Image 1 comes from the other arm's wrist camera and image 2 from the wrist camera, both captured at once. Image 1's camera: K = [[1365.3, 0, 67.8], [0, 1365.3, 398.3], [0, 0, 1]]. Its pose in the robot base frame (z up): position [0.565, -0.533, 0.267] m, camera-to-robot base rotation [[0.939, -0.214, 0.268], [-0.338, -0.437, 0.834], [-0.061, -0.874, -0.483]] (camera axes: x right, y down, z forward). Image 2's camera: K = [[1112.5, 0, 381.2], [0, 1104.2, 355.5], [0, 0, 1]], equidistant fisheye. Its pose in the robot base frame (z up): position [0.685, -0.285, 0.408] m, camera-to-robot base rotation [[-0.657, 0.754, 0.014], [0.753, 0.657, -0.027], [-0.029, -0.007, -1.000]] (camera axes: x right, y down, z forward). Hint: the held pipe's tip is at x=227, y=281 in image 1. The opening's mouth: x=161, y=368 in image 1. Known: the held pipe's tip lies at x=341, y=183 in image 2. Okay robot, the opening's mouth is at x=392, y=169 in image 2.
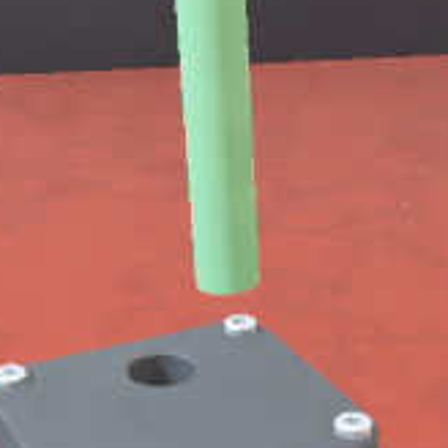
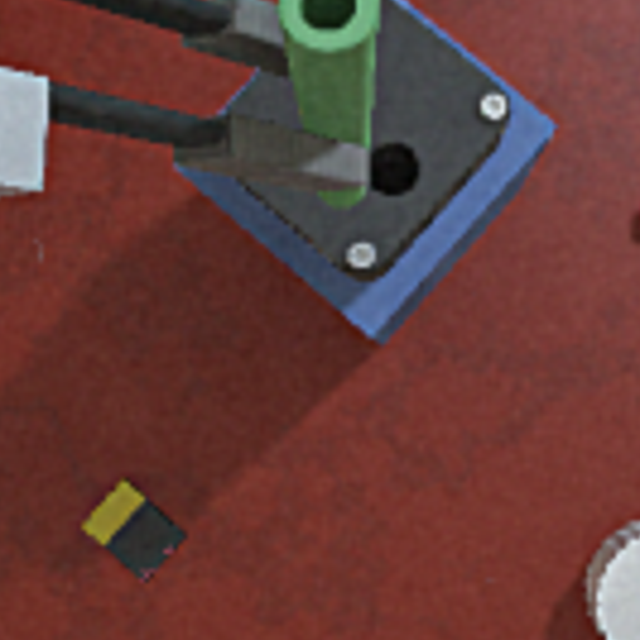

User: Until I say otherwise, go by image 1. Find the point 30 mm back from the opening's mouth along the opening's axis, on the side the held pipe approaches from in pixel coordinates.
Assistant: x=157, y=221
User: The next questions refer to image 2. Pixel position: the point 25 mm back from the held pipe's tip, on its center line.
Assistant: x=339, y=162
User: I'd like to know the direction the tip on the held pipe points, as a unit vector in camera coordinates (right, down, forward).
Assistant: [-0.02, 0.01, 1.00]
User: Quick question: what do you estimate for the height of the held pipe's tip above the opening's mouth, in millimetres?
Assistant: 17.3
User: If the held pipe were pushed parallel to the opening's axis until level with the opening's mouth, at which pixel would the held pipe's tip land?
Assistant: x=345, y=194
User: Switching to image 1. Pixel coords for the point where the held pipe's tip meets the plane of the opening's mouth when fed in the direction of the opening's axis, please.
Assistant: x=228, y=365
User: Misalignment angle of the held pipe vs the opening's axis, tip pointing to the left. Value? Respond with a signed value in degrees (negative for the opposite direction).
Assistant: -3
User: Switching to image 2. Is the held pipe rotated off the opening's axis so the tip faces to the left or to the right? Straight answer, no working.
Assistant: Left
